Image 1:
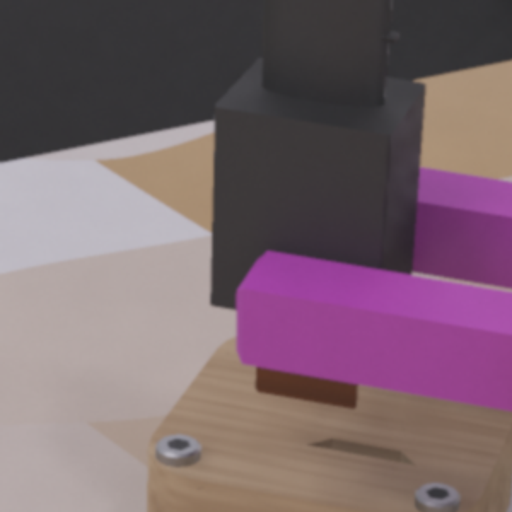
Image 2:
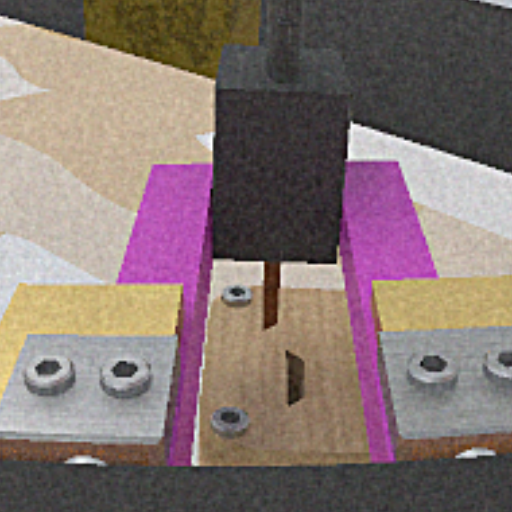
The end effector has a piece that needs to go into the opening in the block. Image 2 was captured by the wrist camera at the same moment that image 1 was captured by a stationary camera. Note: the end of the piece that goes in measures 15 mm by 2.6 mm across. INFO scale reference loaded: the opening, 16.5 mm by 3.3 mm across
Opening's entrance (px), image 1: x=364, y=449
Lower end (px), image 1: x=308, y=396
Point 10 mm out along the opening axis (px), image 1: x=368, y=389
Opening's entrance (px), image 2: x=295, y=377
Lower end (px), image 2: x=270, y=308
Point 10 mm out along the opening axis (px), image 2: x=300, y=334
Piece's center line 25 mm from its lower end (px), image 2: x=276, y=186
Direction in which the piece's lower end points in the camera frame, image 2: [-0.05, 0.91, 0.41]
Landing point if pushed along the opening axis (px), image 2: x=266, y=351
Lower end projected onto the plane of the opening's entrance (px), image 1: x=304, y=457
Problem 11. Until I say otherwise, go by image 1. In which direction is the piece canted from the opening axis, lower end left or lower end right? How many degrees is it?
1° right
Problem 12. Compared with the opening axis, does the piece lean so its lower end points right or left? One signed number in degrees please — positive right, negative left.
1
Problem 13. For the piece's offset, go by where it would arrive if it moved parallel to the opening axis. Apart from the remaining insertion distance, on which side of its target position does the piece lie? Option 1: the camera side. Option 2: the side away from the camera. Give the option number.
1
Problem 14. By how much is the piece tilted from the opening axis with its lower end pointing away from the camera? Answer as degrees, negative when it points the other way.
1
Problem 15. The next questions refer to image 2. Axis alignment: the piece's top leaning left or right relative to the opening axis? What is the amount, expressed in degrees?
1° left
